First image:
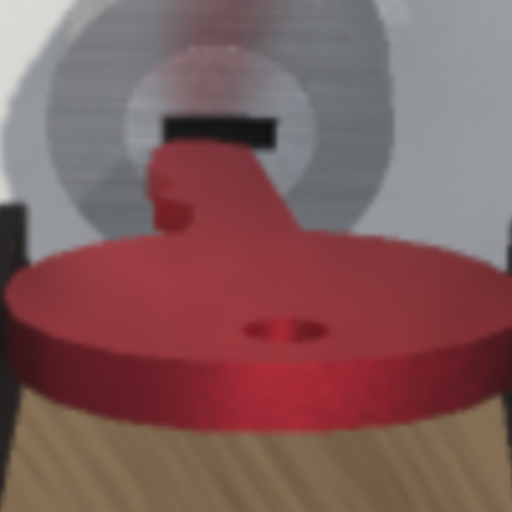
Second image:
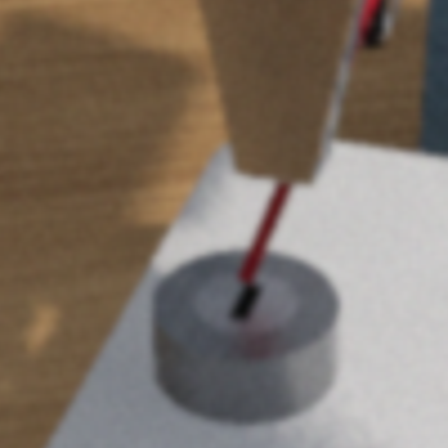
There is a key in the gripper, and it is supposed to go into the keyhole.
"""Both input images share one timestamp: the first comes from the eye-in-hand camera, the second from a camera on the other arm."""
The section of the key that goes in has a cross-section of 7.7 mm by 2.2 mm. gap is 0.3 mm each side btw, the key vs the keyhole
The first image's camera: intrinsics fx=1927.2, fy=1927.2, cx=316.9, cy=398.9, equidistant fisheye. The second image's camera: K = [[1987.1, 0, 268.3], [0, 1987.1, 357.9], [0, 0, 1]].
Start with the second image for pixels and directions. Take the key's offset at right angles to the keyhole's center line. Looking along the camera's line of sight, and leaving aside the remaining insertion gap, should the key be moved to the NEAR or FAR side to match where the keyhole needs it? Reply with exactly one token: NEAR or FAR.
NEAR
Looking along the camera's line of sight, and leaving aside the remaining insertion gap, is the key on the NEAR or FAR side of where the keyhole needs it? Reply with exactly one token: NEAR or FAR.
FAR
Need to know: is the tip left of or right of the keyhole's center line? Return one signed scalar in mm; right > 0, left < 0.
0.1
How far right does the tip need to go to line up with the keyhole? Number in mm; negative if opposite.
-0.1
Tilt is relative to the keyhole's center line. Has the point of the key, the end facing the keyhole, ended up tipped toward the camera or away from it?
Away from it
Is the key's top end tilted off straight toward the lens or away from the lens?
Toward the lens, 13 degrees.
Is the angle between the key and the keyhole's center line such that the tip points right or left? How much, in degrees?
Left, 15°
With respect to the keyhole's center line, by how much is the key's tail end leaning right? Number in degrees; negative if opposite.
15
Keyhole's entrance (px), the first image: (219, 132)
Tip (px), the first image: (191, 155)
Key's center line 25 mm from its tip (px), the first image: (227, 234)
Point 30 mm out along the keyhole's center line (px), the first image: (200, 375)
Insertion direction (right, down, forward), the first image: [0.00, -0.59, 0.81]
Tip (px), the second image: (246, 276)
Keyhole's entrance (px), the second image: (245, 302)
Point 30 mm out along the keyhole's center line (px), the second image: (246, 106)
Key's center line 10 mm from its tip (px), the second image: (267, 227)
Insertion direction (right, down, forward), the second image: [-0.01, 0.79, 0.62]
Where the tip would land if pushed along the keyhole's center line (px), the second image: (246, 293)
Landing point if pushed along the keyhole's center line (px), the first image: (193, 136)
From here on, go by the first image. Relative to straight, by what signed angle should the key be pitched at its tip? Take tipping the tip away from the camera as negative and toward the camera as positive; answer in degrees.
+19°
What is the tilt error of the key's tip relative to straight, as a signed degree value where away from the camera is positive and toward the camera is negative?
+19°
